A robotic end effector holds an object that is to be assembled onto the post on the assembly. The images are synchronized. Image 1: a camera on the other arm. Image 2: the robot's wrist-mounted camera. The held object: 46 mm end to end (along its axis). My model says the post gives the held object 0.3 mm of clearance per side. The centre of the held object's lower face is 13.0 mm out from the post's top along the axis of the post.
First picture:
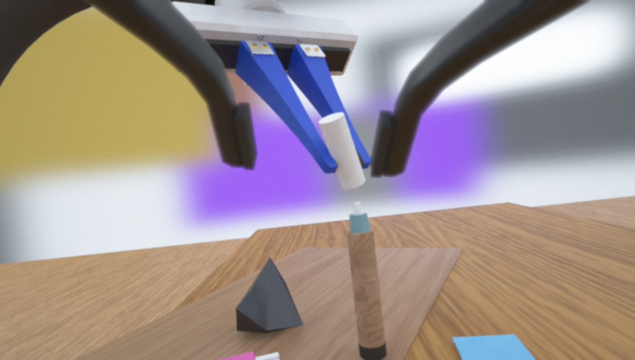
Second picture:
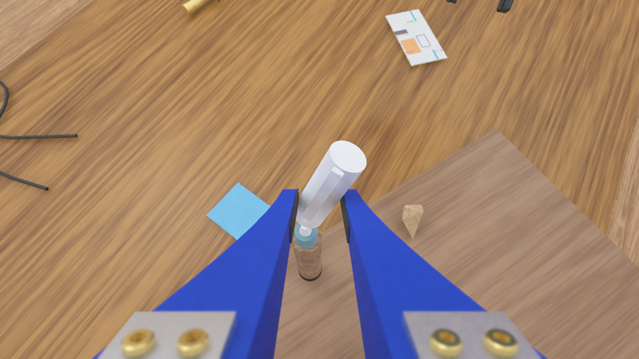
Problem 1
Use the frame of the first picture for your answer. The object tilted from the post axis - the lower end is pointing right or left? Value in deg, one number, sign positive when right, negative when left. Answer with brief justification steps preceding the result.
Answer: Lower end at (353, 183)
30 mm back along its center line: (339, 141)
If it were straight, that would be at (348, 137)
The difference has a component of 9.5 px left
At about 1.58 px/mm, that's 9.5 / 1.58 = 6.0 mm
Its back end leans asin(6.0 / 30) = 12° that way, so its lower end points right
So: 12

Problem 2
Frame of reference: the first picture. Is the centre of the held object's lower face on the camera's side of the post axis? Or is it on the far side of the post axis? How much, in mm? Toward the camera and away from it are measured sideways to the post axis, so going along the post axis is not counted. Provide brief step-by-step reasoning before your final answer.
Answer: The first picture: lower end at (353, 183), post at (356, 202)
The second picture: lower end at (308, 214), post at (304, 226)
Let g be the gap along the axis, d the offset away from the first picture's camera, and s the offset to the right in the first picture
s ≈ -0.7 mm
In the first picture it looks 12.7 mm out along the axis: 0.99 g + 0.11 d = 12.7
In the second picture it looks 5.6 mm out along the axis: 0.33 g - 0.7 d + 0.64 s = 5.6
Solving: g = 13.1 mm, d = -2.5 mm
So: camera's side, 2.5 mm

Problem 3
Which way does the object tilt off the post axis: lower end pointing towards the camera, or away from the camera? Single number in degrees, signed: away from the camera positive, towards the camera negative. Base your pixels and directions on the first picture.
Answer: 22
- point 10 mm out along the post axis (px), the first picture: (355, 187)
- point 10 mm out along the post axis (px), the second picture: (304, 219)
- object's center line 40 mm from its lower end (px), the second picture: (342, 165)
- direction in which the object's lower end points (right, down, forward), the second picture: [-0.37, 0.57, 0.73]
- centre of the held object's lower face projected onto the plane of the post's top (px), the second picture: (308, 223)
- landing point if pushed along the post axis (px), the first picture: (355, 203)
